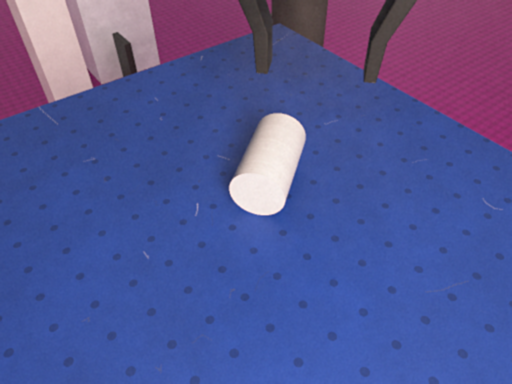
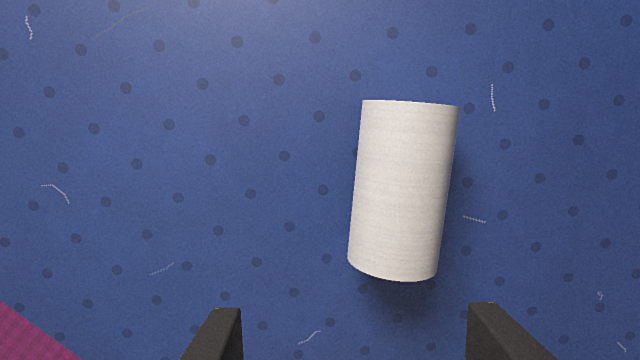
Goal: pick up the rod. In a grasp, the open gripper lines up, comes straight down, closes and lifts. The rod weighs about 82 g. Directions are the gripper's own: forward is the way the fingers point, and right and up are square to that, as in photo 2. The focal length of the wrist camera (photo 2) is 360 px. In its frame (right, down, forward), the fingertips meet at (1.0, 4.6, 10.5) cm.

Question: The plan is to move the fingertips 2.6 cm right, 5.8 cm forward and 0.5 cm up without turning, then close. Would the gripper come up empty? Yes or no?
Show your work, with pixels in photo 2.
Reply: Open fingertips: (326, 247) and (471, 245)
Their height above the table: 2.3 cm
Way in: clear.
The fingers overlap it by 1.7 cm from their tips.
Width at the pads: 4.0 cm
Once gripped, the pads press on it about 10° from head-on.
Weight: about 82 g
Center of mass: (400, 185), 2.9 cm horizontally from the middle of where it's gripped
The pads can hold that.
Answer: No
